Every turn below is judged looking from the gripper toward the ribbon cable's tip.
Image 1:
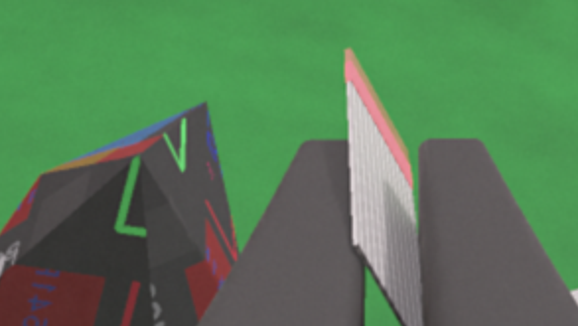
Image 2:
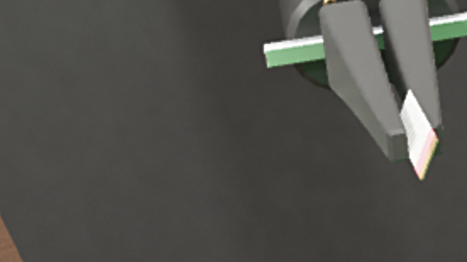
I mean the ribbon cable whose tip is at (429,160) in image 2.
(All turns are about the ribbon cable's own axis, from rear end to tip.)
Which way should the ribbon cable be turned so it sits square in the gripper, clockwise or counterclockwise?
Clockwise
